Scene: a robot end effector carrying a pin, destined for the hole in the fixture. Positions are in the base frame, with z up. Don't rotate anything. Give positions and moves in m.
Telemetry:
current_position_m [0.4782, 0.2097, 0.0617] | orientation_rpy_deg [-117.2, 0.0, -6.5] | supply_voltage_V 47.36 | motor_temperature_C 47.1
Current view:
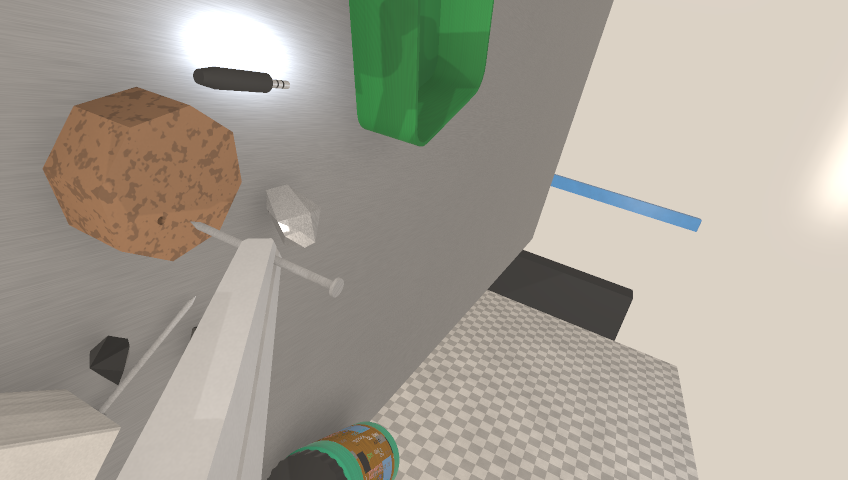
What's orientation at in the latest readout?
[-117.2, 0.0, -6.5]

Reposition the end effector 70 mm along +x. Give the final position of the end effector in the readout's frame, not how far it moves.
[0.5482, 0.2097, 0.0617]

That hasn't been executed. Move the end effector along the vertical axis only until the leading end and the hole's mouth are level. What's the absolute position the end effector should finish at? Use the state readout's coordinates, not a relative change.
[0.4782, 0.2097, 0.0501]
